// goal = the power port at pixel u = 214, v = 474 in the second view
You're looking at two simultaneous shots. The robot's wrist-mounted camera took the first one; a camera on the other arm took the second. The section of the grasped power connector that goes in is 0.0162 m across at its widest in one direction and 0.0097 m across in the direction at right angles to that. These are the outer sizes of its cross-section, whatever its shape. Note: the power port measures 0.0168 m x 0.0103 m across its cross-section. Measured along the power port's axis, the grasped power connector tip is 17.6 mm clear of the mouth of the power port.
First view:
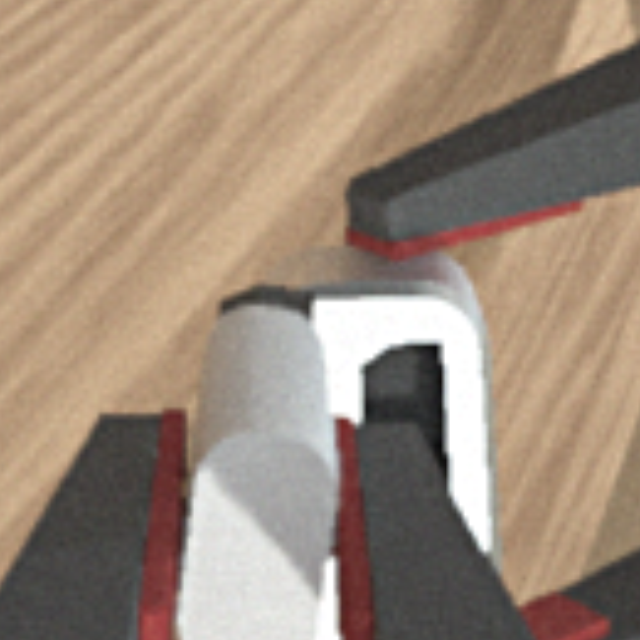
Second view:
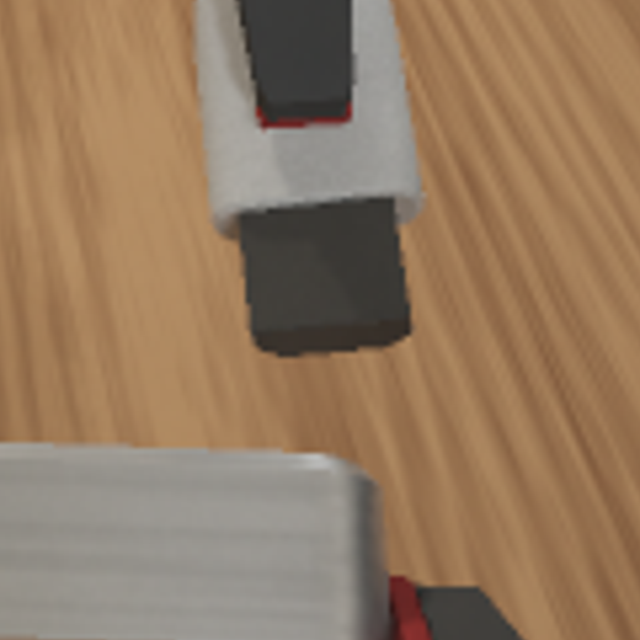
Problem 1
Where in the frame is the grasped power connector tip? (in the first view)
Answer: (258, 357)

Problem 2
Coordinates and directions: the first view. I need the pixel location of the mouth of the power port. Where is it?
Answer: (404, 414)

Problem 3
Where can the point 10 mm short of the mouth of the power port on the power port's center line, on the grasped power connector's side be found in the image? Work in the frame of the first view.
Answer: (412, 450)

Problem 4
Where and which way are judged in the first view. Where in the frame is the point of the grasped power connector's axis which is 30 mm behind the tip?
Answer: (257, 505)

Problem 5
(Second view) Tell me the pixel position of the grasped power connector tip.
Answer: (333, 339)

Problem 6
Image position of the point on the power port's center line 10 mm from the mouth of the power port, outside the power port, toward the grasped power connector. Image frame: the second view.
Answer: (213, 363)

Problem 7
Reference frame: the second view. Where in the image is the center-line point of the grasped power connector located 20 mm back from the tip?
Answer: (309, 155)

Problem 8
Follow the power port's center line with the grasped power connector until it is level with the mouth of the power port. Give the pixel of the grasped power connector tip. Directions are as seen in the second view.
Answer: (341, 519)

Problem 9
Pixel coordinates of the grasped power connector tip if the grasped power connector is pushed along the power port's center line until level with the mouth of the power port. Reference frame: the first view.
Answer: (258, 302)

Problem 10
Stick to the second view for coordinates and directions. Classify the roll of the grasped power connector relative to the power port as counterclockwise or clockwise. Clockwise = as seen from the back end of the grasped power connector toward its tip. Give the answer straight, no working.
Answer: Clockwise

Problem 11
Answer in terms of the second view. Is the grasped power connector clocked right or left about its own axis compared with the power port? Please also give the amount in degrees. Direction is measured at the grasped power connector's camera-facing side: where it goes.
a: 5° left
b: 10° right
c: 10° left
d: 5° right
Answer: c

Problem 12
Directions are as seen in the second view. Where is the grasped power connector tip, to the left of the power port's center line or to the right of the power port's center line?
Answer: Right

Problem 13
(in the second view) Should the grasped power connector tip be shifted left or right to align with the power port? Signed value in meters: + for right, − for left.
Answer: -0.0117

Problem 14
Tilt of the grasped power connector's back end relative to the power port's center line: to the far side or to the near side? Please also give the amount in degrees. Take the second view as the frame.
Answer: 0°

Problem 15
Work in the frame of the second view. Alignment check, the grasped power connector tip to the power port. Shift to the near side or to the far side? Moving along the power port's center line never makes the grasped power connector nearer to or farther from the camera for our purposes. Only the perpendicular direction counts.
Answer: Near side

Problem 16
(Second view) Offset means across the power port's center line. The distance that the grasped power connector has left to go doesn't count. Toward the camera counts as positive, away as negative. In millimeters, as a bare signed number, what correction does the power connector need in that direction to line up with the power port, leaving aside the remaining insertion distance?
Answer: 17.4

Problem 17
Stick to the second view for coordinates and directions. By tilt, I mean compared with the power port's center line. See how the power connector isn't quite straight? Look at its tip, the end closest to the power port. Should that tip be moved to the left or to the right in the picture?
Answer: Left

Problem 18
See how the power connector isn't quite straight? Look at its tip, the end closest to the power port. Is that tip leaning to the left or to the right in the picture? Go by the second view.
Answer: Right

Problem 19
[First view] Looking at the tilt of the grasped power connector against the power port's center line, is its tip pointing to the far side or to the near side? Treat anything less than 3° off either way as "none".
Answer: Near side

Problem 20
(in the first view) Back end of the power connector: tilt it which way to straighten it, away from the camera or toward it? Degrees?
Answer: Toward the camera, 5°

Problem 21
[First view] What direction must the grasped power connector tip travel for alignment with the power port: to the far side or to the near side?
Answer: Far side
